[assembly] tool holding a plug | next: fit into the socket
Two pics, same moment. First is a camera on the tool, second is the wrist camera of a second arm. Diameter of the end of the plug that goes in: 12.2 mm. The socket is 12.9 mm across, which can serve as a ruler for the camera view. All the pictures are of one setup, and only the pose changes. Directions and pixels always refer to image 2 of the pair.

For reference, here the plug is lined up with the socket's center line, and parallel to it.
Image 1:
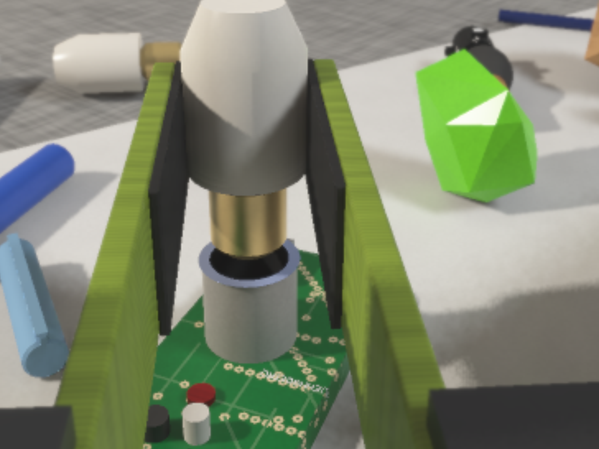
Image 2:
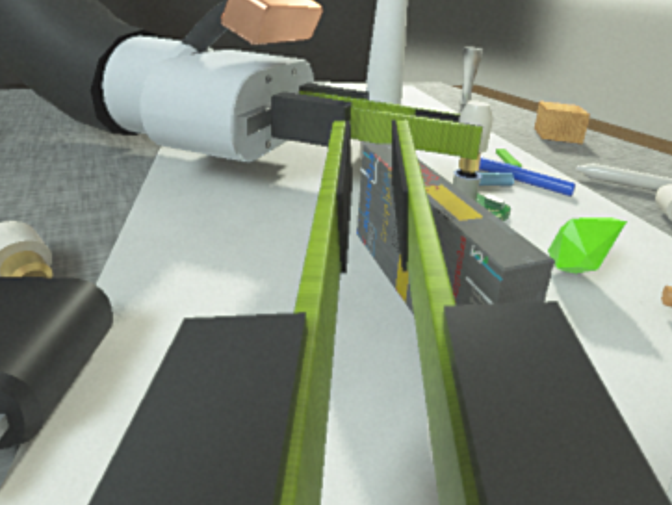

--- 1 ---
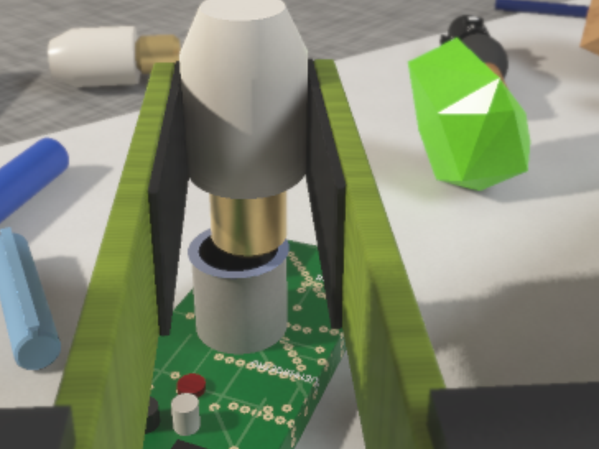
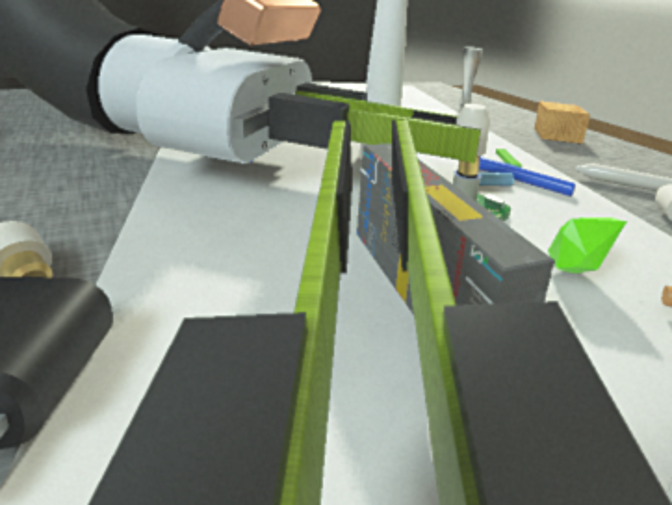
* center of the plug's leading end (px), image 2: (467, 173)
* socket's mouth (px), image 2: (467, 174)
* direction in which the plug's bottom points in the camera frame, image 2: [-0.05, 0.94, 0.32]

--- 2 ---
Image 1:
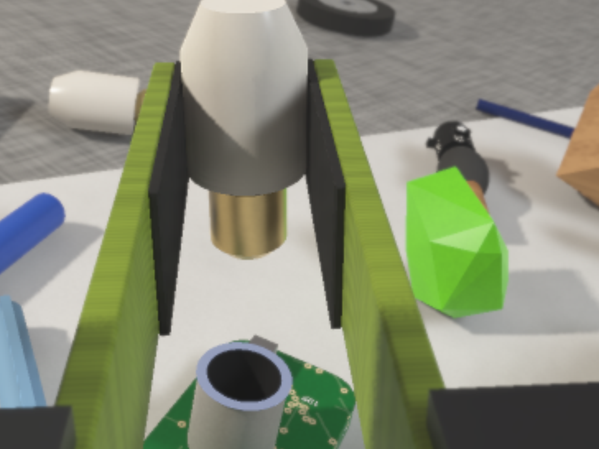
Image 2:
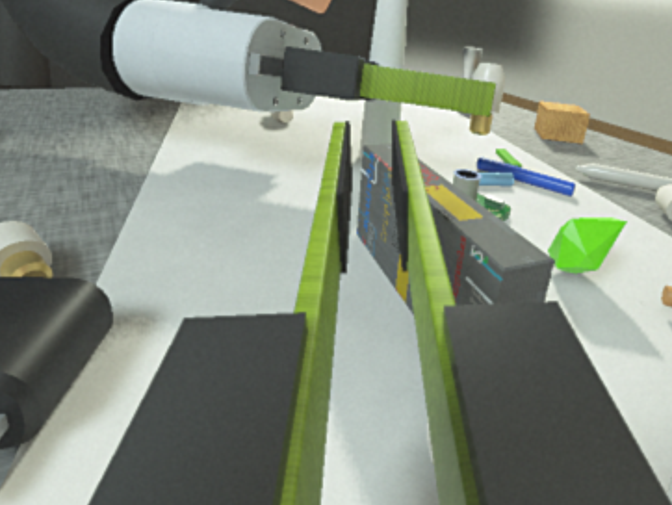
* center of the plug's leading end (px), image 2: (478, 134)
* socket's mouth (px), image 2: (467, 174)
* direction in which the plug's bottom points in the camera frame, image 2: [-0.15, 0.98, 0.15]

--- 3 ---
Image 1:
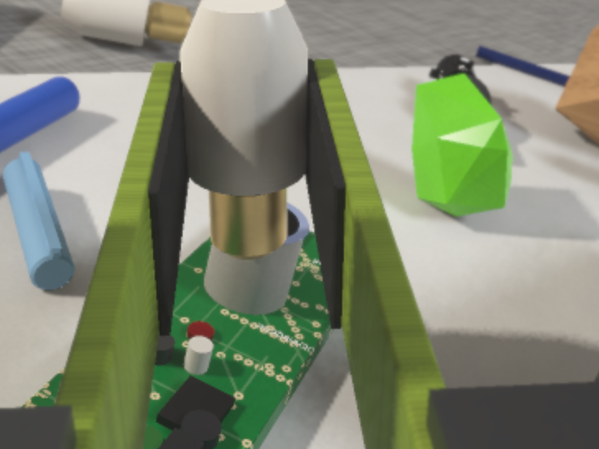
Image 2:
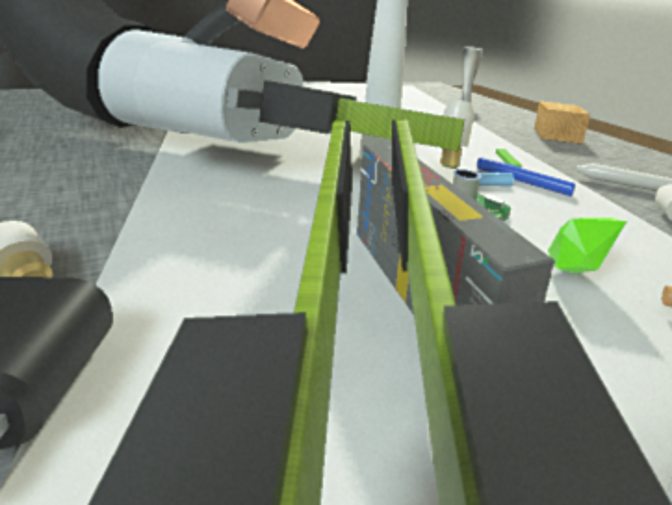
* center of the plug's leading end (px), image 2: (449, 167)
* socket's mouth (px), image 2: (467, 174)
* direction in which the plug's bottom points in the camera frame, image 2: [-0.16, 0.98, 0.11]
